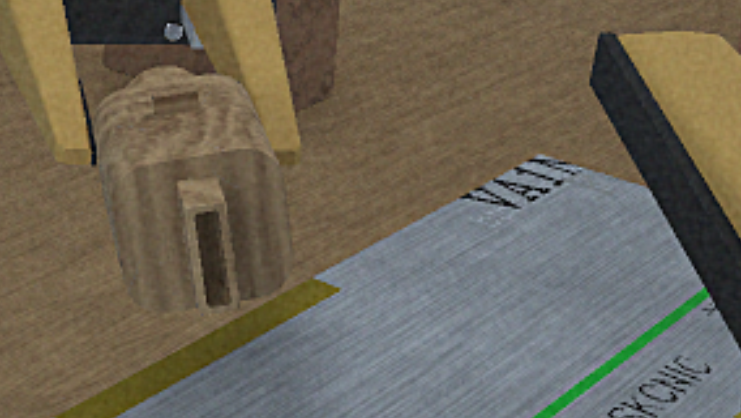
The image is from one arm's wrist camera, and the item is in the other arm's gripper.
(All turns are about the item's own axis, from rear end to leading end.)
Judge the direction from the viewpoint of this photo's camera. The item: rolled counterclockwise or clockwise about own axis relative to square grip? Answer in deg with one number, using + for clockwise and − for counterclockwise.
-11.5
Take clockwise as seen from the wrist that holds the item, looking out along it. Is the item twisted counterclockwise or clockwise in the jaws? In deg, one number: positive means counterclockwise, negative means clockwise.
-11.5
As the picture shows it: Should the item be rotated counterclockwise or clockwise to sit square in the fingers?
clockwise
